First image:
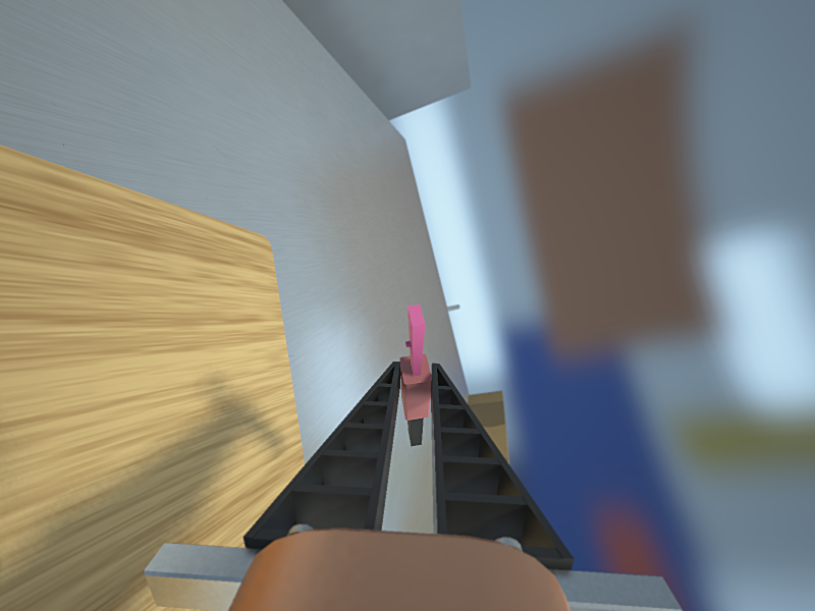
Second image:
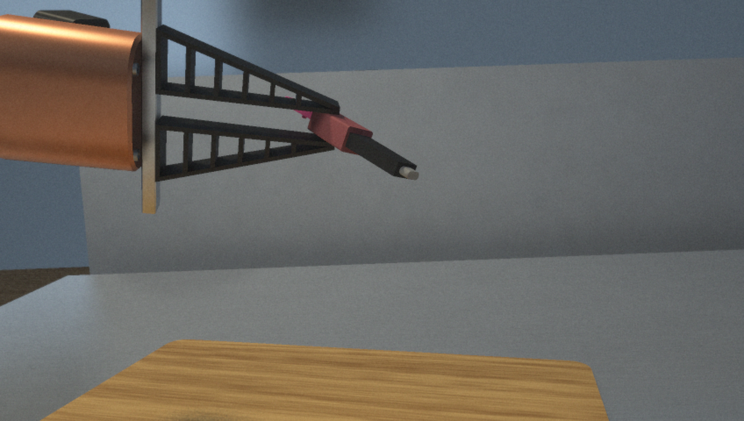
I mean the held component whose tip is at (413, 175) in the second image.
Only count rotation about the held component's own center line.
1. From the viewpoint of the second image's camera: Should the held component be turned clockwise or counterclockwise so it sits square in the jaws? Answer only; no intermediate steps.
counterclockwise
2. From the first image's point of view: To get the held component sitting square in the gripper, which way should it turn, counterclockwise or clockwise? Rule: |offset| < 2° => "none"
clockwise
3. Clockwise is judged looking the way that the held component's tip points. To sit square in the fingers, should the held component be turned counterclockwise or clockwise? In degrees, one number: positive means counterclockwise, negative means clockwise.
-13
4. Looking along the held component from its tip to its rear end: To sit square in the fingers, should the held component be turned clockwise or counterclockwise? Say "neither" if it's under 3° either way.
counterclockwise
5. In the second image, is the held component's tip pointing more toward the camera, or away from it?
toward
